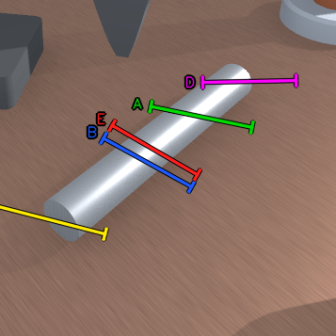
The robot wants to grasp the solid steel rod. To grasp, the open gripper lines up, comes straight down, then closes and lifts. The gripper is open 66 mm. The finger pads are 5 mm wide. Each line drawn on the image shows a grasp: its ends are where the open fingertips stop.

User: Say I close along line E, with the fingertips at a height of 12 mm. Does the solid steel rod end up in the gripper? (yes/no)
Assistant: yes
